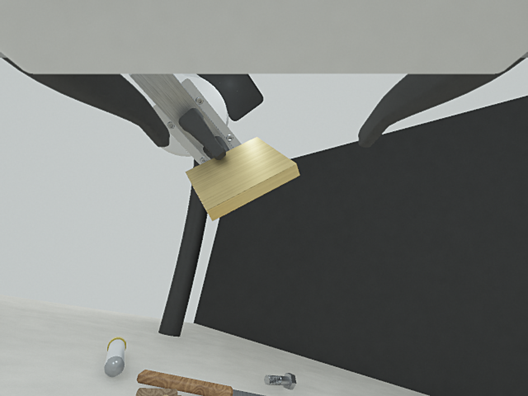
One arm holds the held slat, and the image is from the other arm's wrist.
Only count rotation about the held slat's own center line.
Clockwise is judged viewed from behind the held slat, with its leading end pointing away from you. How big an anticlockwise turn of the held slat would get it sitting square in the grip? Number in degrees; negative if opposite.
-16
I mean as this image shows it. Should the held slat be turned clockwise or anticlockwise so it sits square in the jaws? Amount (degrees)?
Anticlockwise, 16°
